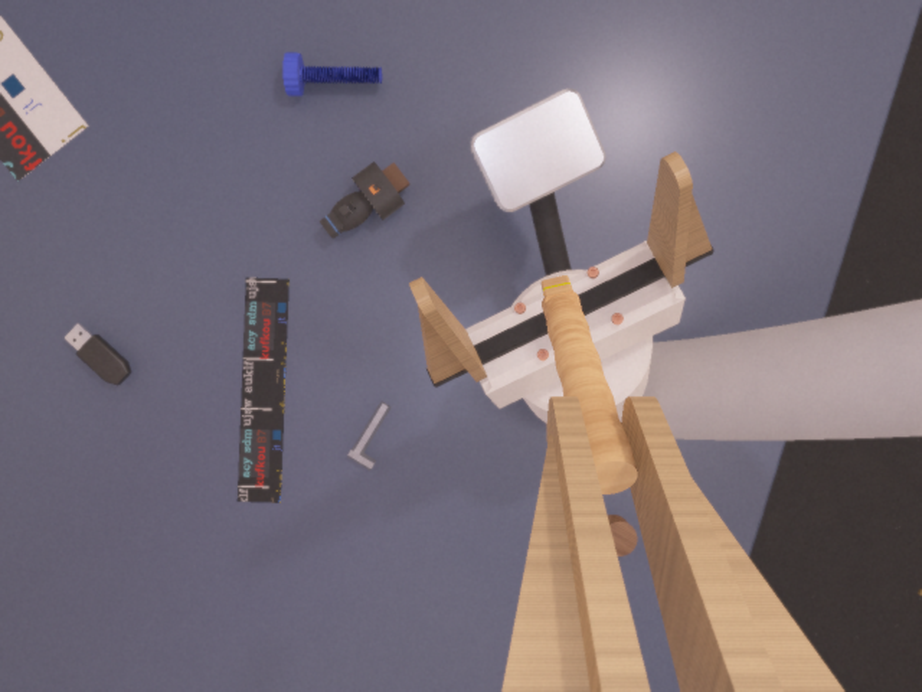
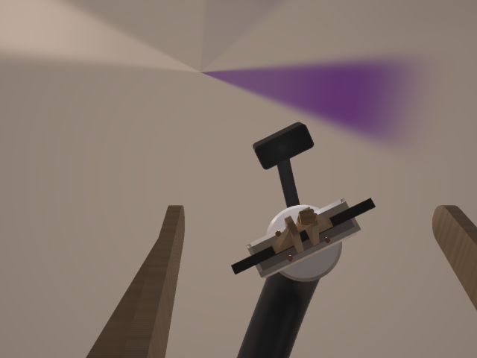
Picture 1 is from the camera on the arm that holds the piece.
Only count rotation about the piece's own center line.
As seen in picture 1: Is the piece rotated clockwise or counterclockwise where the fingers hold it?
counterclockwise
